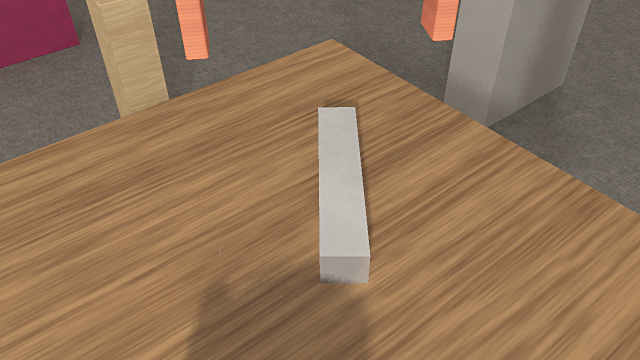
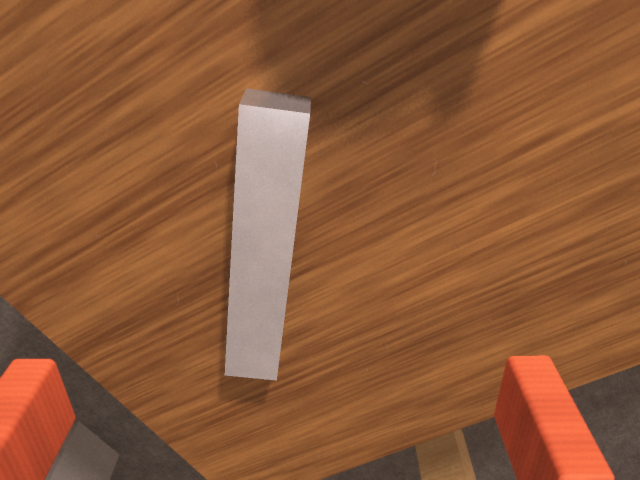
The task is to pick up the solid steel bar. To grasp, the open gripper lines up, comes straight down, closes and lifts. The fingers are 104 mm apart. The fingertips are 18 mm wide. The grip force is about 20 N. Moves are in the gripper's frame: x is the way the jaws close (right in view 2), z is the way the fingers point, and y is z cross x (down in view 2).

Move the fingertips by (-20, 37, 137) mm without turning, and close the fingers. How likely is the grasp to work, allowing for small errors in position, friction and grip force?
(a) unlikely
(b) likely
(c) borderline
b

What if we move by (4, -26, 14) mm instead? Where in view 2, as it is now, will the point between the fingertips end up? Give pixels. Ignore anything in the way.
(298, 263)

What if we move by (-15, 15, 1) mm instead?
(226, 426)

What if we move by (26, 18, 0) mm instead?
(387, 438)

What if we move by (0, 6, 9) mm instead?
(285, 379)

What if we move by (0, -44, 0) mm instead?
(272, 228)

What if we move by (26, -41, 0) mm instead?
(405, 241)

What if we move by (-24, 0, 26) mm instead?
(202, 318)
